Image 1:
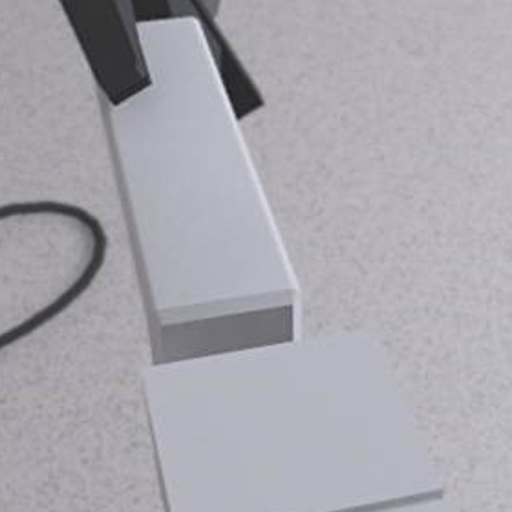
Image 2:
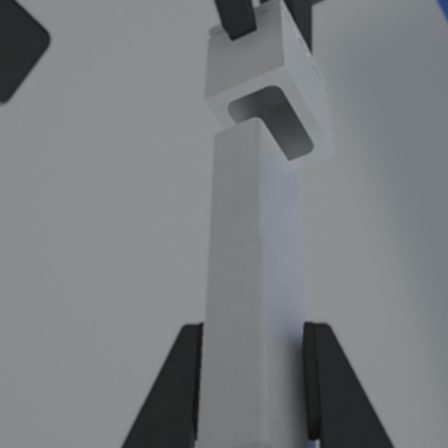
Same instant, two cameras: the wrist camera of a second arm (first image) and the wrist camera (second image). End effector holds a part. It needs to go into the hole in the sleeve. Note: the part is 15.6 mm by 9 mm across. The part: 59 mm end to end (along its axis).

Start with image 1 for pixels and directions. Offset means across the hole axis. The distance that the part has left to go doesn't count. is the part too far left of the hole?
yes
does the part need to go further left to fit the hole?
no
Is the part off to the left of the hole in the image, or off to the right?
It's off to the left.
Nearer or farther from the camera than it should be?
nearer
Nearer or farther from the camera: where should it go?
farther
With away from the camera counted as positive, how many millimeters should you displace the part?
2.6 mm
